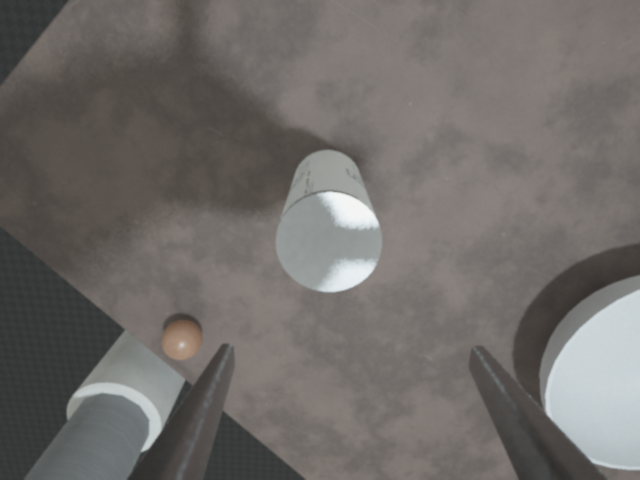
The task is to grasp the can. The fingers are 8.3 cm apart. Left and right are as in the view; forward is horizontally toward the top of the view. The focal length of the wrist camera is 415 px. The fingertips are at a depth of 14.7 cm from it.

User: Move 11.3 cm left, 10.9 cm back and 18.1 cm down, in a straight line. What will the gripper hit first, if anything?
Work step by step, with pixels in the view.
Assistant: Path of the gripper's tip: [351, 356] to [203, 331]
Height above the table: 20.4 cm to 2.3 cm
Nothing is in the way.
Answer: Nothing

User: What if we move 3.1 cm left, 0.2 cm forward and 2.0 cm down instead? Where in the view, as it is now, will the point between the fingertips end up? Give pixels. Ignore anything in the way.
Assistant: [271, 320]

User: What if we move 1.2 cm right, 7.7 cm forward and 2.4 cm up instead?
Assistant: [417, 145]

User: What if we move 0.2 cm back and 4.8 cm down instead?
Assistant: [345, 294]

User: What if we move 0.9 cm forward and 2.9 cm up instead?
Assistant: [358, 392]

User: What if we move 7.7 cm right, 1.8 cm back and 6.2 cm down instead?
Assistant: [495, 310]

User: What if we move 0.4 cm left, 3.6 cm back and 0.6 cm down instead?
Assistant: [339, 423]

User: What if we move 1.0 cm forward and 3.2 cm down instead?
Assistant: [347, 288]
